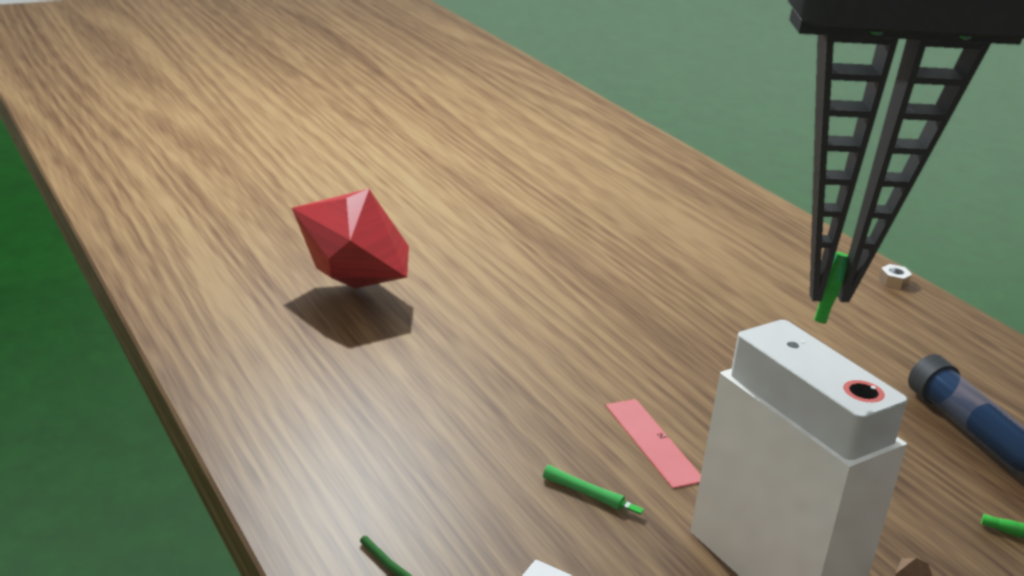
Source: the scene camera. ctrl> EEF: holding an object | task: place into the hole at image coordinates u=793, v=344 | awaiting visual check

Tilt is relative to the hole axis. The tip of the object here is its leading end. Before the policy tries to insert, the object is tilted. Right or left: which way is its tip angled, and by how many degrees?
Left, 4.6 degrees
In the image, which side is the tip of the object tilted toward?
Left
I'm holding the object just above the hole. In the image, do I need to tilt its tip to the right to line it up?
Yes
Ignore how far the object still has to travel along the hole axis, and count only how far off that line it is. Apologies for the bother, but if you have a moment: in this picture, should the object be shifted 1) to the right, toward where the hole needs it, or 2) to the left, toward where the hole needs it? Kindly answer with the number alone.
2
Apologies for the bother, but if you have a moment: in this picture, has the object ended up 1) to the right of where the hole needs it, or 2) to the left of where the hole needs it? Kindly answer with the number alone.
1
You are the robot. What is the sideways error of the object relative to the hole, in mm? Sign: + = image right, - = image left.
+9.3 mm
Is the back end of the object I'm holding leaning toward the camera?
No.
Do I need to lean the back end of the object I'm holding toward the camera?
Yes.
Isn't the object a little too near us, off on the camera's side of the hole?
Yes
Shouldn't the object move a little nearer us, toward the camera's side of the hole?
No
